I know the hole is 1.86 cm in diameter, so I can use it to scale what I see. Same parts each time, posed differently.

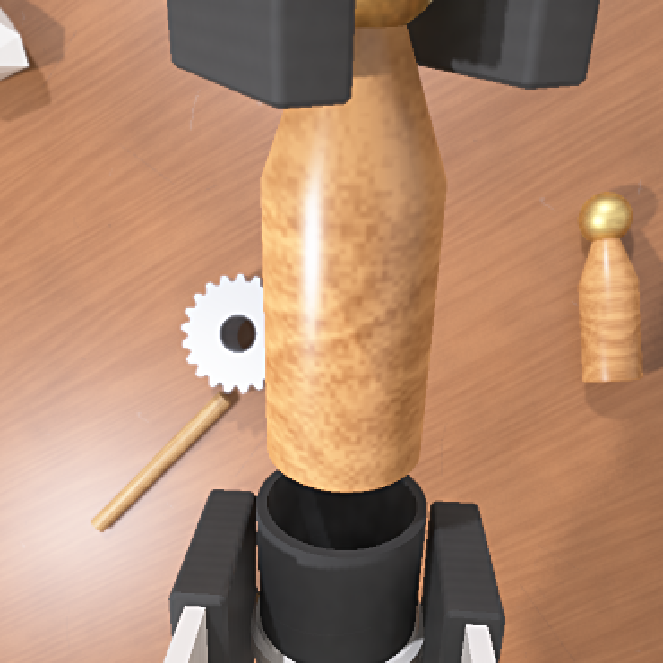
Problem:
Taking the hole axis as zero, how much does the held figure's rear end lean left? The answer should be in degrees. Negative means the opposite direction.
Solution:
0

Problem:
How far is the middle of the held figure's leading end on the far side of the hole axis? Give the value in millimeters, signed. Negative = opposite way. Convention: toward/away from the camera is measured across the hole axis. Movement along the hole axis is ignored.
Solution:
0.0

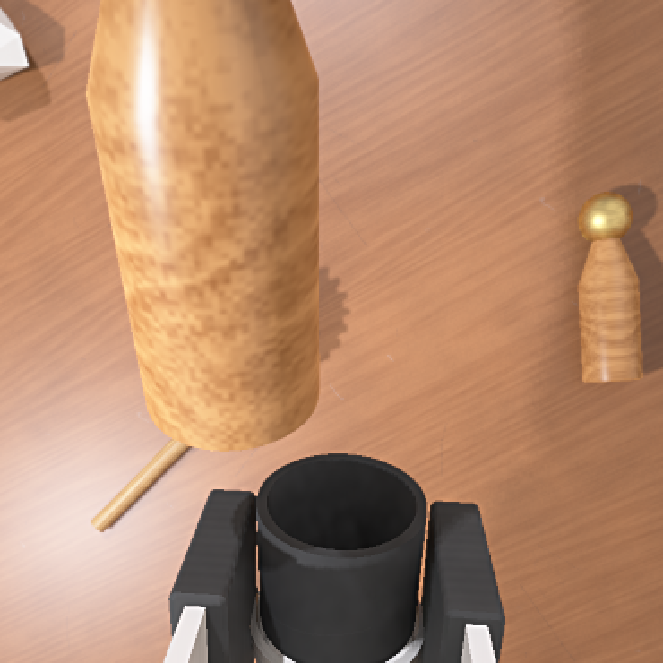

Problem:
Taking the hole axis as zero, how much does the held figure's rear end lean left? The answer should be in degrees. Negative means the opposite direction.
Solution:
1

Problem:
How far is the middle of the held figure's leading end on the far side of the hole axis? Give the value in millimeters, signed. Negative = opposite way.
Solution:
-5.7

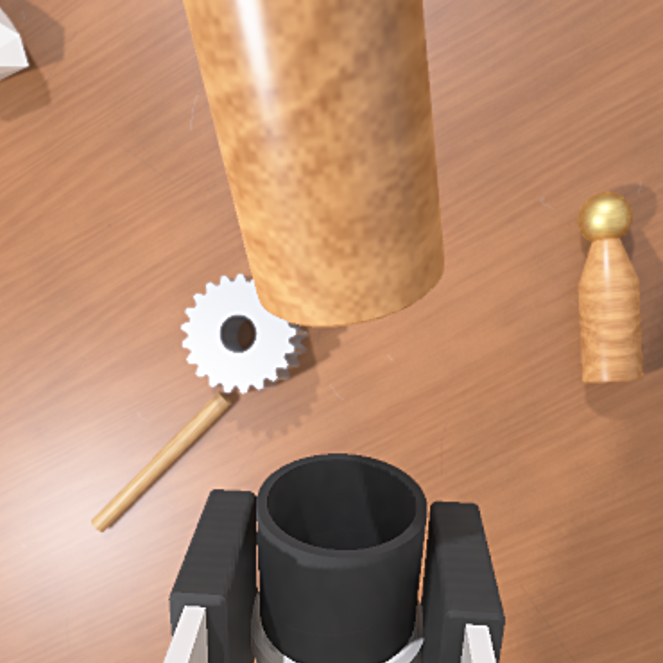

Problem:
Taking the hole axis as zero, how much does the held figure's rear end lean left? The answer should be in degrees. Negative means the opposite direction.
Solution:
11

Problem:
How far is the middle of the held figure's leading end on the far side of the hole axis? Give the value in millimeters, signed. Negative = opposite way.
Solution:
-5.9

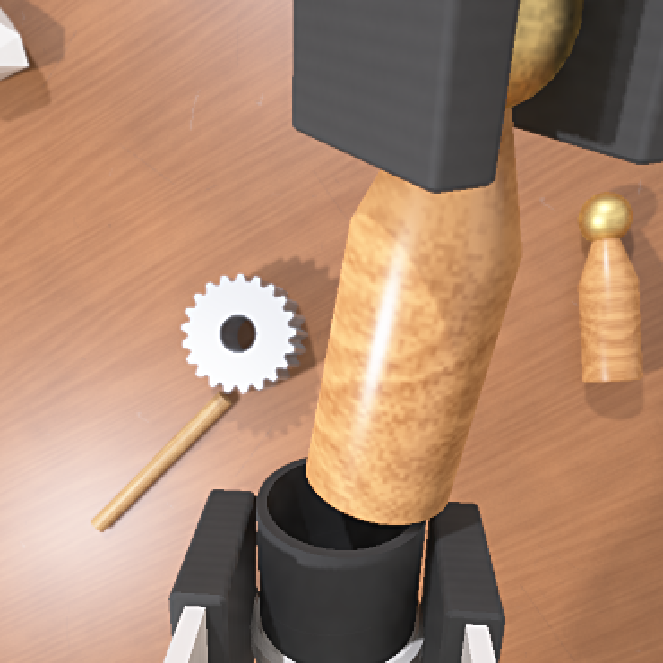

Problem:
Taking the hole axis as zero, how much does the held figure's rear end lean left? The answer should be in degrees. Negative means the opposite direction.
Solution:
-8

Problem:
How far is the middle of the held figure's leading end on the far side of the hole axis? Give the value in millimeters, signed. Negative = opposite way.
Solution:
2.3
